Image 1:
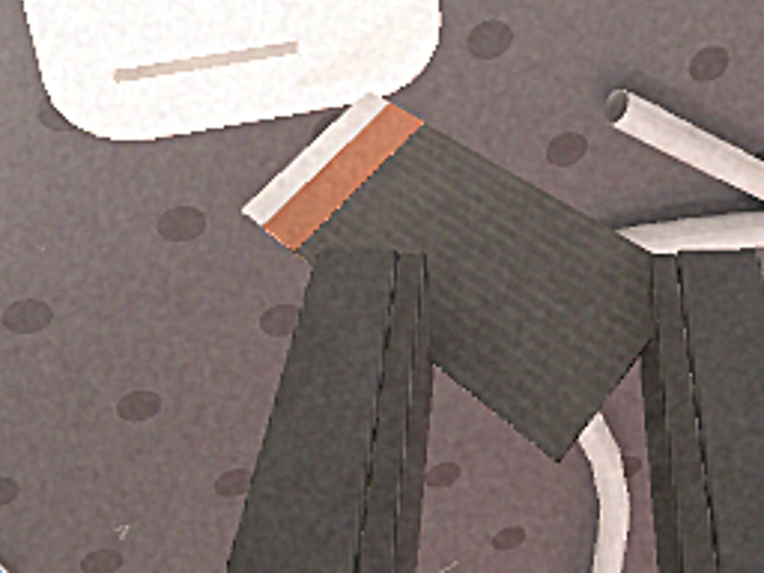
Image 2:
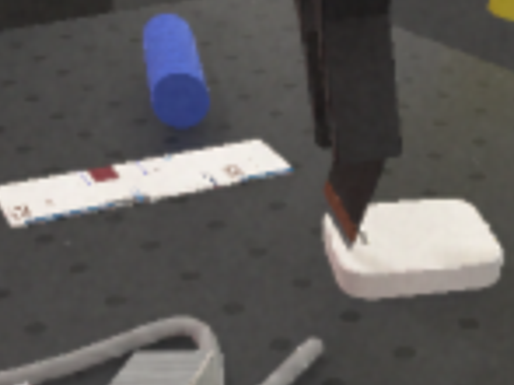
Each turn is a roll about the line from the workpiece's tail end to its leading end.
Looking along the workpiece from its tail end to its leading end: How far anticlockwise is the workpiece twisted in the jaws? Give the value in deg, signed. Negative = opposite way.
25
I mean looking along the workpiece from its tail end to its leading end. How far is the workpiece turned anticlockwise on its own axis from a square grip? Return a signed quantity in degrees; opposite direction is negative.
25
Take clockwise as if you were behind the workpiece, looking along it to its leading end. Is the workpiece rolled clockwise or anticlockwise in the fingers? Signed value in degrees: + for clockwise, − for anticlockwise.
-25
